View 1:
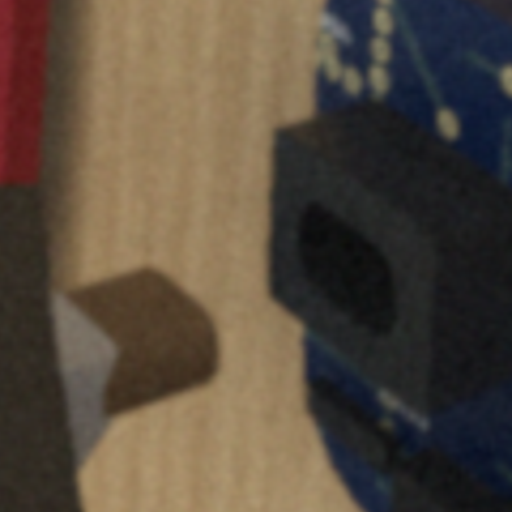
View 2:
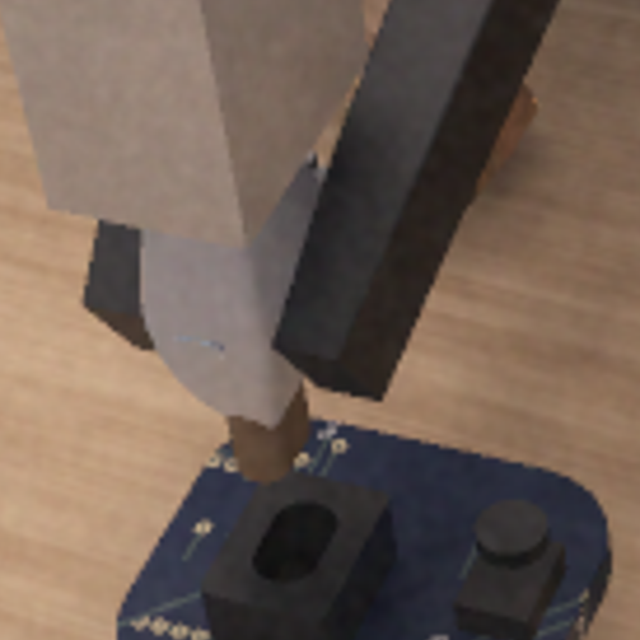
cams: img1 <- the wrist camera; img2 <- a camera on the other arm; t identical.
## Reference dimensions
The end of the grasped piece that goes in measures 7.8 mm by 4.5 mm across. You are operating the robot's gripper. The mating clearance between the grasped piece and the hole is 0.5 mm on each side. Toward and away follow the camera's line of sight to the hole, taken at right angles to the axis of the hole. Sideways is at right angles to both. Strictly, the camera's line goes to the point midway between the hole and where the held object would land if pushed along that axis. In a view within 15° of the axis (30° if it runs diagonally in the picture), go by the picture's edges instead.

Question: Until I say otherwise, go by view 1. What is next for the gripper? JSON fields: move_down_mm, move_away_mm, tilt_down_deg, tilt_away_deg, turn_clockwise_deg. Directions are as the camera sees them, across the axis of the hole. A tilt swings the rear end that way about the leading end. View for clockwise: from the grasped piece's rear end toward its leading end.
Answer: {"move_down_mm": 0.2, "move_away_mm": 0.0, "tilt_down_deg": 0, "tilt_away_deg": 0, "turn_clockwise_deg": 0}
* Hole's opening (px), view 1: (346, 268)
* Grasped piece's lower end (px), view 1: (180, 322)
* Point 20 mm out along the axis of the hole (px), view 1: (41, 374)
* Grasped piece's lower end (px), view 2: (274, 448)
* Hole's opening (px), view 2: (295, 541)
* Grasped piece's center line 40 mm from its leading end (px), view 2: (198, 60)
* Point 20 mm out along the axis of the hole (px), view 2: (261, 370)
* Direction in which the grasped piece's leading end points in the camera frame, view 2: [0.07, 0.72, 0.68]
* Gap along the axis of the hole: 11.2 mm
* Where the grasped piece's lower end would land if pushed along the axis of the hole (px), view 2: (293, 542)
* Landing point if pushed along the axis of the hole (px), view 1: (345, 265)
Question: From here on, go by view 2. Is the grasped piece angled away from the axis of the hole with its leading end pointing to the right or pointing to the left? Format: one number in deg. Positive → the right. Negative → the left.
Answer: 0.0
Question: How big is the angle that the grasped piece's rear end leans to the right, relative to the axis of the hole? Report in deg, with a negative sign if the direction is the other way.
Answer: 0.0
